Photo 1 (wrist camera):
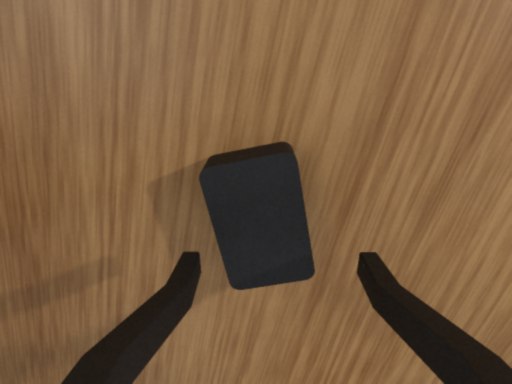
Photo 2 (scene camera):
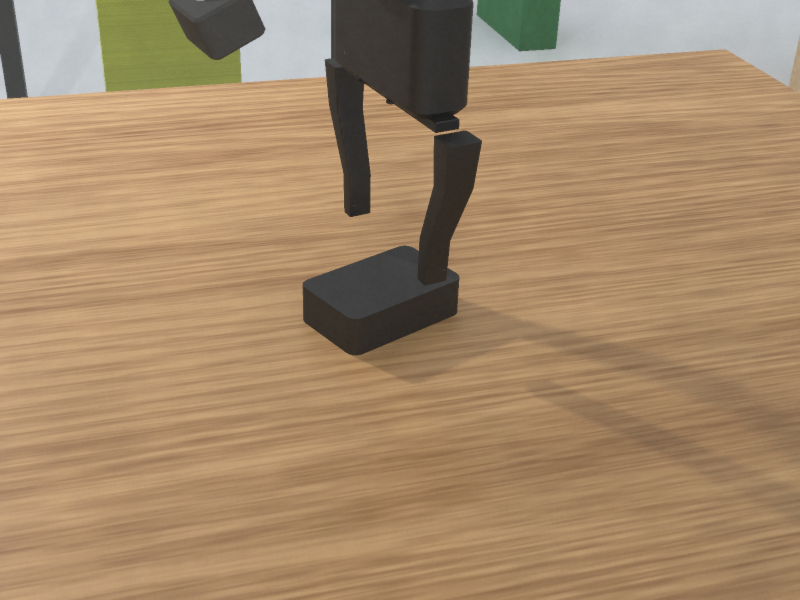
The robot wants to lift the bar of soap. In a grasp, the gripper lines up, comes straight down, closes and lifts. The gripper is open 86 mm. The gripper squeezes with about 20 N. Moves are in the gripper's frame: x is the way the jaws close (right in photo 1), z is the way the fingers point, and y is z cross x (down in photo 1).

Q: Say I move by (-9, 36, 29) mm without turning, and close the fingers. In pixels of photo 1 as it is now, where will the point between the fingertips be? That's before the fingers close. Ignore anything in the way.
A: (262, 281)

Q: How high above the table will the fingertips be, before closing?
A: 12 mm

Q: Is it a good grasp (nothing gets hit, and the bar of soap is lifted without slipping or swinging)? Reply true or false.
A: false
